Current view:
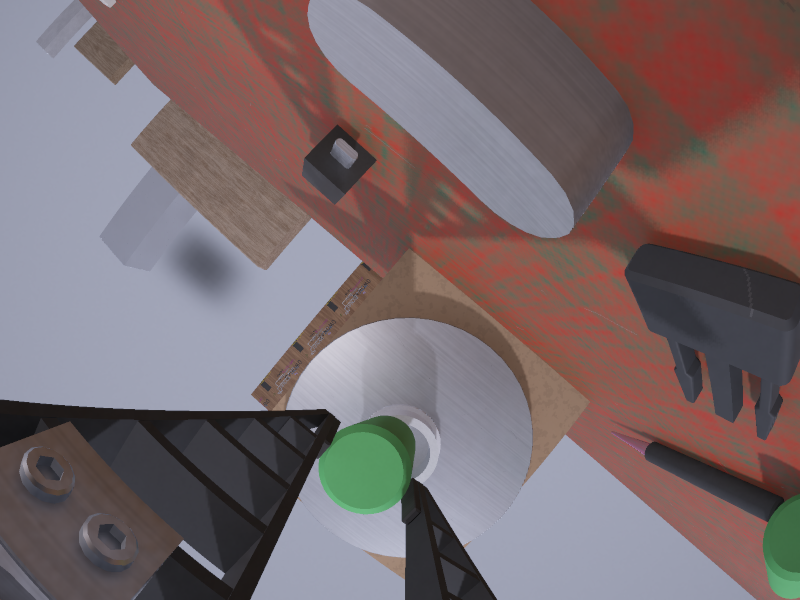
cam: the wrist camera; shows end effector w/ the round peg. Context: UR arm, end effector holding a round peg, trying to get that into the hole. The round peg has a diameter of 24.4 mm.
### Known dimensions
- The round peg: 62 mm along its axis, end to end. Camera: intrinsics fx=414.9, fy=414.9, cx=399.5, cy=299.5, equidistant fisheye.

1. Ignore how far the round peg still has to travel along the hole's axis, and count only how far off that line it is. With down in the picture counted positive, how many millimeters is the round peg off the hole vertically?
-5 mm
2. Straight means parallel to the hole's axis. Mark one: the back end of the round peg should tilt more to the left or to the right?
right
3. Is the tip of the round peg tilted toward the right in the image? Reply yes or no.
yes
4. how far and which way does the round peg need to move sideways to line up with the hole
5 mm right
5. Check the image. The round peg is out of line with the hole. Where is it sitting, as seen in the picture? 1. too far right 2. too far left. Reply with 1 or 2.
2
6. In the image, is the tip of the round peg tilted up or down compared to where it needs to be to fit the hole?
down
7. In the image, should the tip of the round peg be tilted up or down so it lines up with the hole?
up
